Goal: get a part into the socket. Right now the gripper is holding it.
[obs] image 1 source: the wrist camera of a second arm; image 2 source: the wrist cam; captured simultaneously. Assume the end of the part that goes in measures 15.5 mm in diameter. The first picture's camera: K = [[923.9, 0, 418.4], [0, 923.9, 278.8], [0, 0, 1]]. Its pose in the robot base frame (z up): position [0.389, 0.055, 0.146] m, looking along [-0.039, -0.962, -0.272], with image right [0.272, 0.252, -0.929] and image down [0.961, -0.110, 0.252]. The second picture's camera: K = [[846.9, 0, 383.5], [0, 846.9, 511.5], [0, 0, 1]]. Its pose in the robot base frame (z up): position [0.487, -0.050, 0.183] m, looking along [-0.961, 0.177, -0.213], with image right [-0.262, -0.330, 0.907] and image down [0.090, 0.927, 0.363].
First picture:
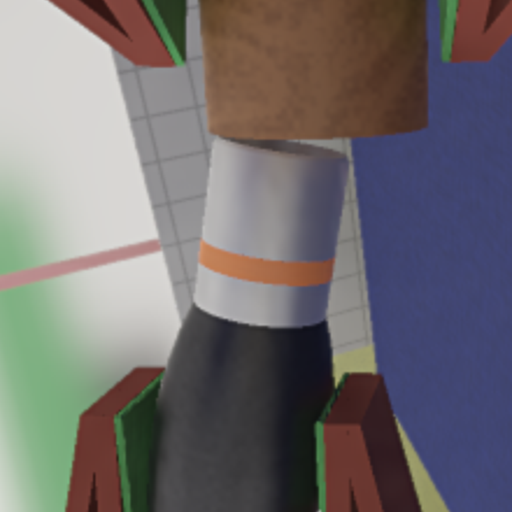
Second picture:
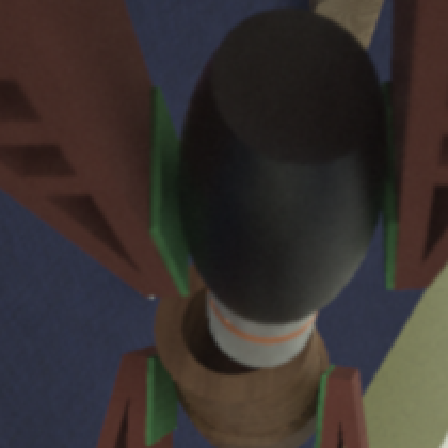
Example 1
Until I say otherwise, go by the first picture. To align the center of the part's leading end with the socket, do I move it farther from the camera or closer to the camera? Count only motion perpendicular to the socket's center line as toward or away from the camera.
closer
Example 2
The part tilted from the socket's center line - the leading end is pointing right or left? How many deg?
11° right
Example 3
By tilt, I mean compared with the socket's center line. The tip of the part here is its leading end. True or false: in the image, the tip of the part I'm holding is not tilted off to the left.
True
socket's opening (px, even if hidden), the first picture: (319, 127)
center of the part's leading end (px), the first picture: (283, 145)
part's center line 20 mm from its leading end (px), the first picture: (260, 313)
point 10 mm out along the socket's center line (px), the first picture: (323, 214)
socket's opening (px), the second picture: (234, 325)
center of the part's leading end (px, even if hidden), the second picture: (260, 319)
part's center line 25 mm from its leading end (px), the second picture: (271, 248)
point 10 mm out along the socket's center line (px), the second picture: (223, 297)
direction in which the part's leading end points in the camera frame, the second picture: [-0.20, 0.13, 0.97]
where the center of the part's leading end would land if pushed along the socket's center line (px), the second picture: (262, 324)
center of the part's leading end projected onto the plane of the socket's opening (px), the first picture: (282, 127)
